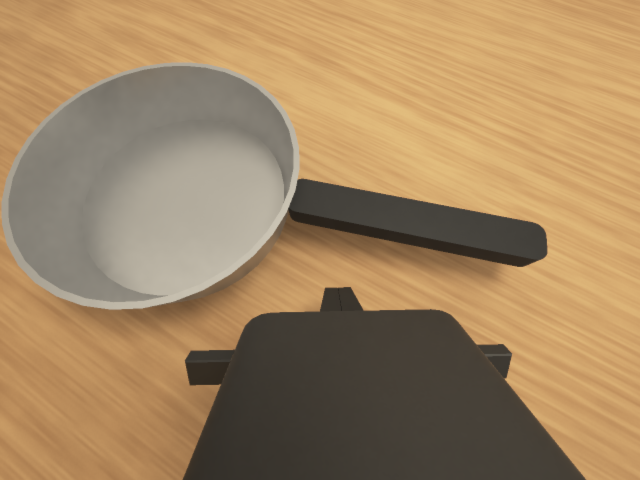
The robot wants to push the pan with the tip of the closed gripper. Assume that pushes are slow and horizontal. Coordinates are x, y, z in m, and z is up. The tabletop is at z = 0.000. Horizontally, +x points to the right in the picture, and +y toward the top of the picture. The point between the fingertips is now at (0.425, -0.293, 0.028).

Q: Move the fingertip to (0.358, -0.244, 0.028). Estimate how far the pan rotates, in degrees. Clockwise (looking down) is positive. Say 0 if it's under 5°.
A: 0

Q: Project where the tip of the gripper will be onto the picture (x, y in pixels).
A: (224, 211)

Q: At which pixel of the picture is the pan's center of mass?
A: (192, 191)

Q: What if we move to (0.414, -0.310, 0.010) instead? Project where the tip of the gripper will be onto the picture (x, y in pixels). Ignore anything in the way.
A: (316, 328)

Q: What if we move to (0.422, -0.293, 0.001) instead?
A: (330, 301)

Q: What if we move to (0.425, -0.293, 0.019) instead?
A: (336, 296)
